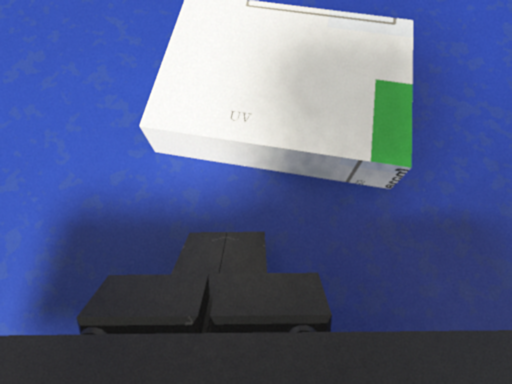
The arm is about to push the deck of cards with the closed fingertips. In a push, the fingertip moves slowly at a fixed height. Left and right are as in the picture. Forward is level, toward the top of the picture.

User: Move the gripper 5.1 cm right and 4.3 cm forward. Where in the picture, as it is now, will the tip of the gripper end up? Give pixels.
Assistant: [368, 136]

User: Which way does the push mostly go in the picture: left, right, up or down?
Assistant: right

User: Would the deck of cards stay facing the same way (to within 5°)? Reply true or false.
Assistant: false

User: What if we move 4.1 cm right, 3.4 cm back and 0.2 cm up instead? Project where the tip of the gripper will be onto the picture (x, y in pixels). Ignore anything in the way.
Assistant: [368, 368]
